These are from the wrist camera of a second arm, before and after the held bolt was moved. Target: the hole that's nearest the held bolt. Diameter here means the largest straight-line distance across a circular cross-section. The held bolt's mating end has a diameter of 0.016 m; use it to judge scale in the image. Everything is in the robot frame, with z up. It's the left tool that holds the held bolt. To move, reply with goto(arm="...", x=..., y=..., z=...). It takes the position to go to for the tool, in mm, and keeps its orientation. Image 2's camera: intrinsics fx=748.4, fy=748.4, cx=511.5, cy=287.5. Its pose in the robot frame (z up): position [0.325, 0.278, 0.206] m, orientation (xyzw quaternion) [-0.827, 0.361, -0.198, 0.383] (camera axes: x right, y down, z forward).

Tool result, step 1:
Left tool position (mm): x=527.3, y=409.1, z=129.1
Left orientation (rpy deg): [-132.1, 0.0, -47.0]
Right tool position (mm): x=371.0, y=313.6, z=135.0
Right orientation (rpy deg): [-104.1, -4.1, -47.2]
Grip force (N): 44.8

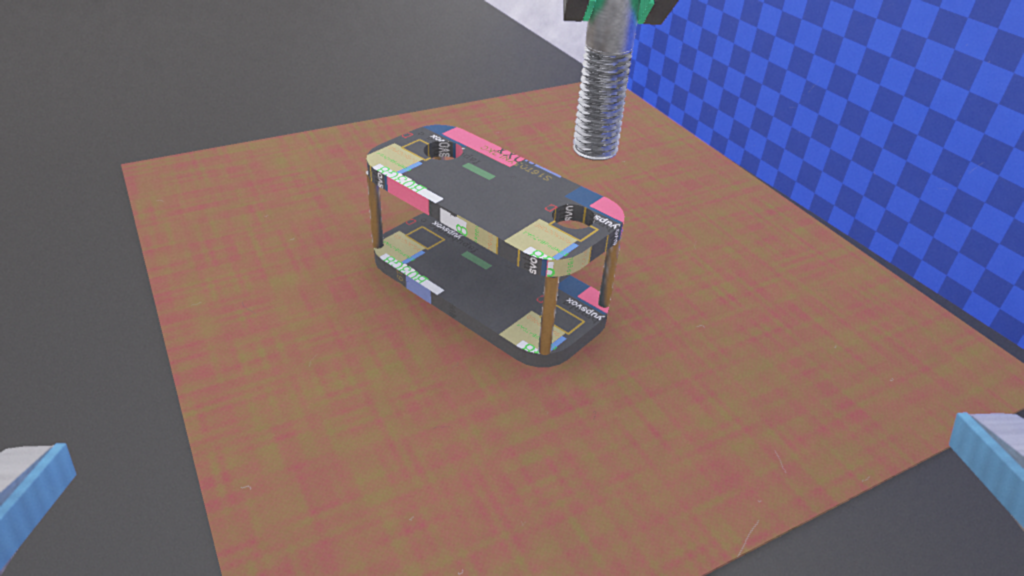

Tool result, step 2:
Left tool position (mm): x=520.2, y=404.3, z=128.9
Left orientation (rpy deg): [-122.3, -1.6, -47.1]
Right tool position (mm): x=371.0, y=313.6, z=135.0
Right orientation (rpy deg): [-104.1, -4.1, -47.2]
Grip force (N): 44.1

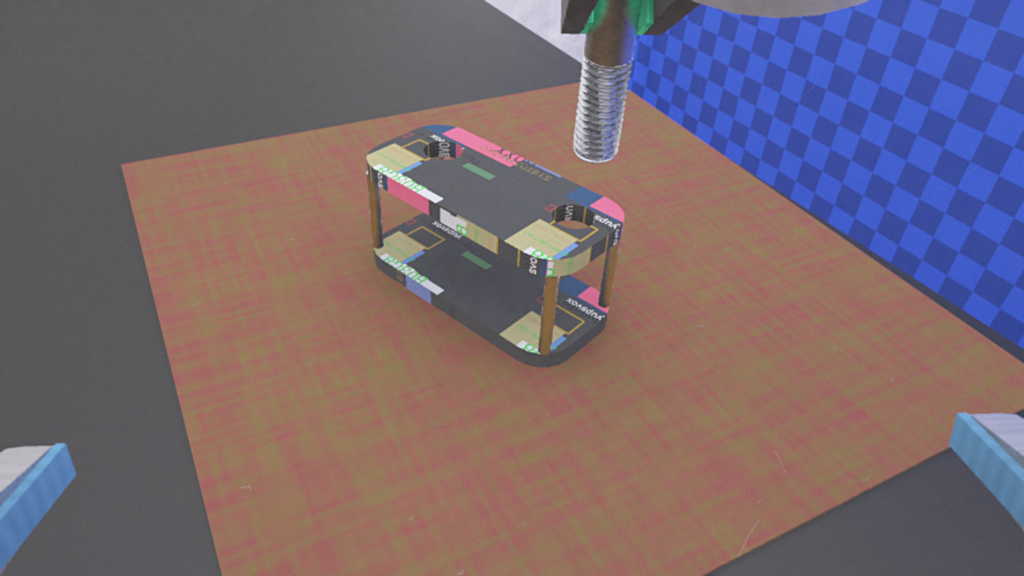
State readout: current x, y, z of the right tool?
x=371.0, y=313.6, z=135.0
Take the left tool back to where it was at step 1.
goto(arm="left", x=527.3, y=409.1, z=129.1)
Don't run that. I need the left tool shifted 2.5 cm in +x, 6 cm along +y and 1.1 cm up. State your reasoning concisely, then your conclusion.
Now at x=520.2, y=404.3, z=128.9
Move by x=25.0, y=60.0, z=11.0
x: 520.2 + 25.0 = 545.2
y: 404.3 + 60.0 = 464.3
z: 128.9 + 11.0 = 139.9
Final answer: goto(arm="left", x=545.2, y=464.3, z=139.9)
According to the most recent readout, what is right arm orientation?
[-104.1, -4.1, -47.2]
